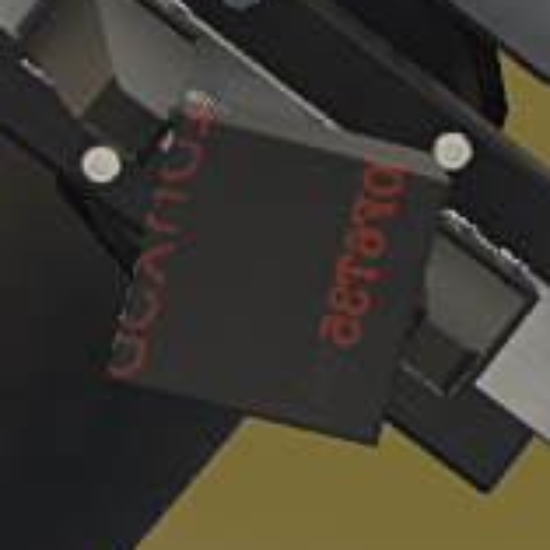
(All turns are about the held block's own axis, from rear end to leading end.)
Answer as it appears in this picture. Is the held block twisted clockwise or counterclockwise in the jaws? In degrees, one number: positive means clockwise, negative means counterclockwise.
-23
